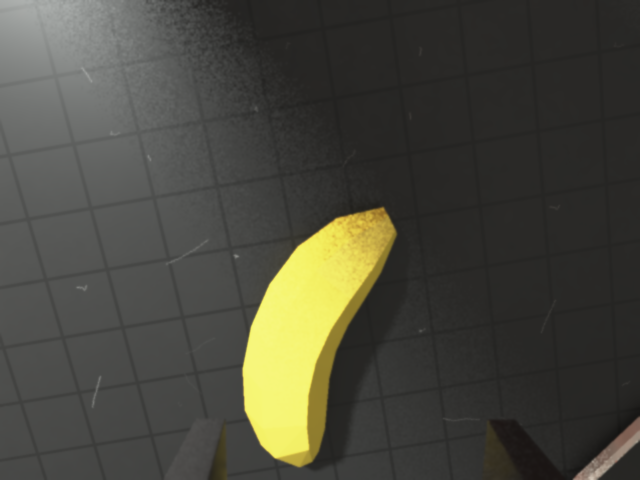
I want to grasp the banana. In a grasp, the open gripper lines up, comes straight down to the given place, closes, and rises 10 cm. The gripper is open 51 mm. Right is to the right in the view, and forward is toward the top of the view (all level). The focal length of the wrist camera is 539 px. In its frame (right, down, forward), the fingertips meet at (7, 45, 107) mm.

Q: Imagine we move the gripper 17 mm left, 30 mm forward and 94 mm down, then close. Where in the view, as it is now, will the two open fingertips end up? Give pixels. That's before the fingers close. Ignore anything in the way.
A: (215, 225) and (359, 227)

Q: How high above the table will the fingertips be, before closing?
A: 12 mm

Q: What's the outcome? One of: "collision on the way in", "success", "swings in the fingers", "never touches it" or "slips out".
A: collision on the way in

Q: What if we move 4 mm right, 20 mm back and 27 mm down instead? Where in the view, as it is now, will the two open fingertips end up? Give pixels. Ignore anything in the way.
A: (262, 468) and (461, 468)
